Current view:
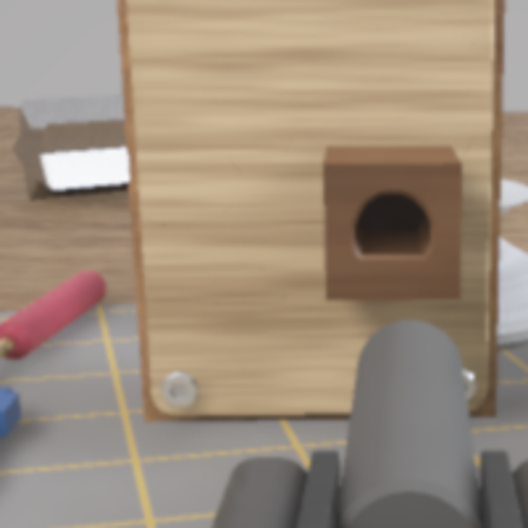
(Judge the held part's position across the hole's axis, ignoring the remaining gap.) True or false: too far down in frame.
True

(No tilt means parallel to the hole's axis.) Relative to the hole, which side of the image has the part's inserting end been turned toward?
Right

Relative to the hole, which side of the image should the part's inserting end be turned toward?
Left

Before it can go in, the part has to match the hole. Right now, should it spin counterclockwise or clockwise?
counterclockwise
